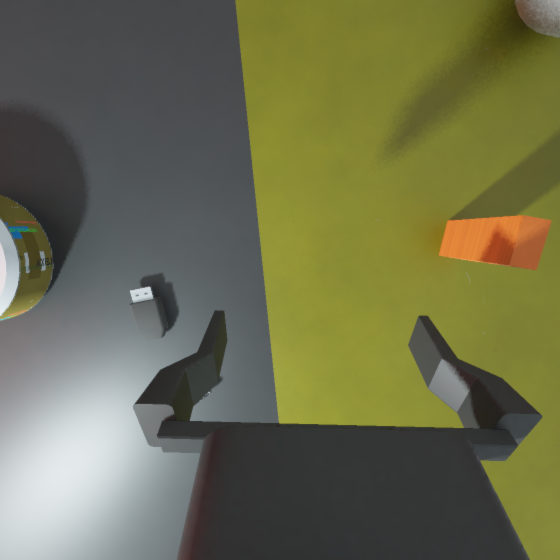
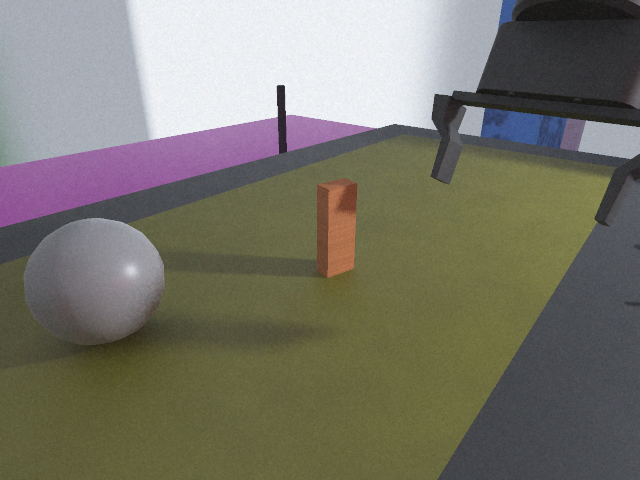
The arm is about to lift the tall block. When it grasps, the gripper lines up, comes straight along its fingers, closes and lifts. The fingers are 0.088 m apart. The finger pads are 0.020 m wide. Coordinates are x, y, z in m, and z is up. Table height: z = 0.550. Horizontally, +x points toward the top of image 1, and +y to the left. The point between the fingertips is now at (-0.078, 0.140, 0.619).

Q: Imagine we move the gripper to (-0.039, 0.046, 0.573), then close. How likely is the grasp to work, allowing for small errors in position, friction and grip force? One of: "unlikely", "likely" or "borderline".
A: likely
